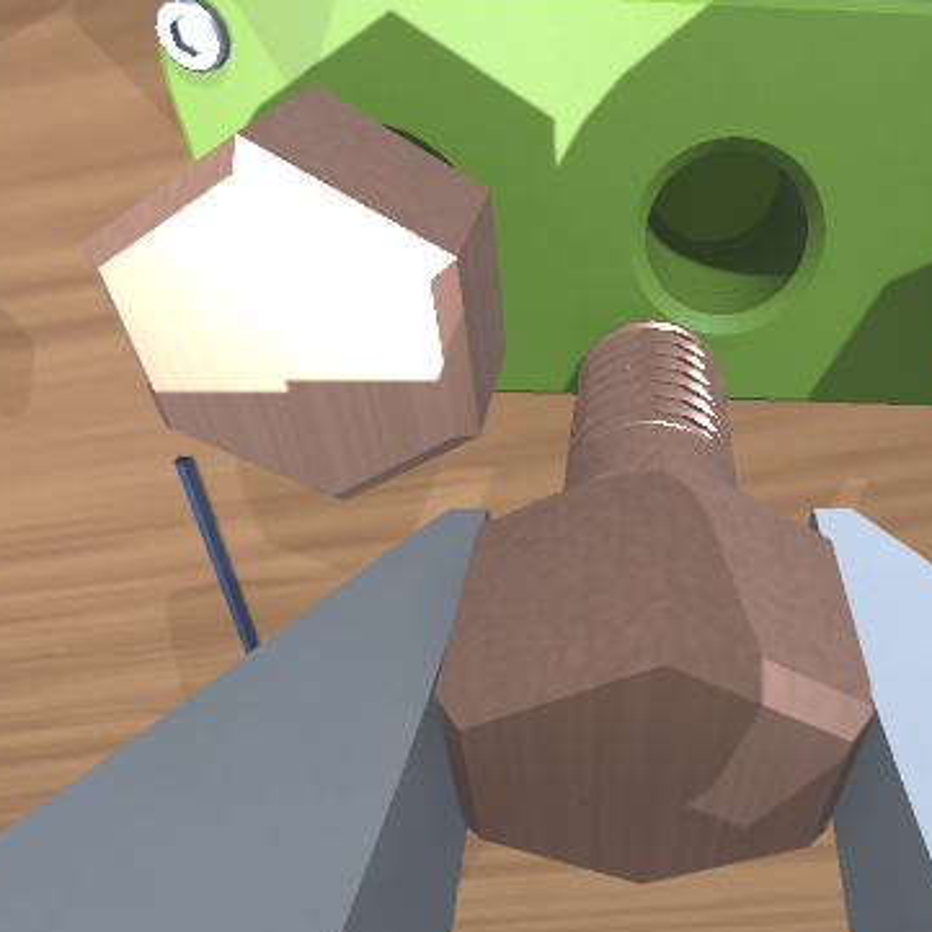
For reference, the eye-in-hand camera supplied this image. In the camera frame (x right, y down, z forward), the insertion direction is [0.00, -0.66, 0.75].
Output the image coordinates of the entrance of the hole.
(727, 244)
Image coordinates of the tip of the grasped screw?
(649, 384)
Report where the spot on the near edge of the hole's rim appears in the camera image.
(723, 155)
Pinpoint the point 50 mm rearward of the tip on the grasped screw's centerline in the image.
(651, 680)
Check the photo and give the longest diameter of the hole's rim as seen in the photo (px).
172 px
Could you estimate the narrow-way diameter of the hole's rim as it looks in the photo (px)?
160 px
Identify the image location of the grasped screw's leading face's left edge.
(584, 390)
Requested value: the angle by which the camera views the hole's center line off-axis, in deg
21 degrees
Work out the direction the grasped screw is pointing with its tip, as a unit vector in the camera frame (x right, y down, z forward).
[0.00, -0.67, 0.75]
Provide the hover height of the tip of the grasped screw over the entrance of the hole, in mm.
3 mm
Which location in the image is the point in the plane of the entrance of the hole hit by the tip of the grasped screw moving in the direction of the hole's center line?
(649, 373)
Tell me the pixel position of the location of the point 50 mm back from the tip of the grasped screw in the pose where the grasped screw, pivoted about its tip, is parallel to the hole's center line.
(649, 679)
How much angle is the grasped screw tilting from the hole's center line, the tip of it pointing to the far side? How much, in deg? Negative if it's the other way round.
0
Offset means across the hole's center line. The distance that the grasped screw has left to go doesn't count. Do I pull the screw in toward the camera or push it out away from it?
Pull it in toward the camera, 17 mm.
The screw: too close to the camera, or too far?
Too far
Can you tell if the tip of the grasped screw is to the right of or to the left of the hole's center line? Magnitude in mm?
left, 11 mm
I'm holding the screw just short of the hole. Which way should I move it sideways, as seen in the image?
Right.
